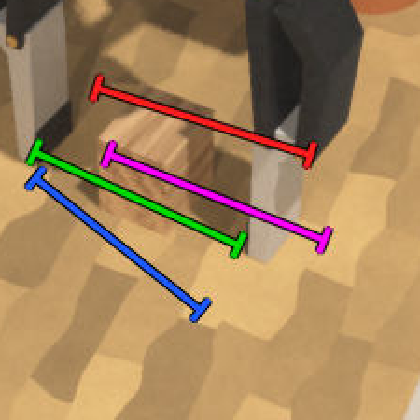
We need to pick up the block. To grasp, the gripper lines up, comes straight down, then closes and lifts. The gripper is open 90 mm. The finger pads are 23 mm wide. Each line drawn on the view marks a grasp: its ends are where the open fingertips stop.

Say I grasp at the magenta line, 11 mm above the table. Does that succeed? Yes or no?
Yes
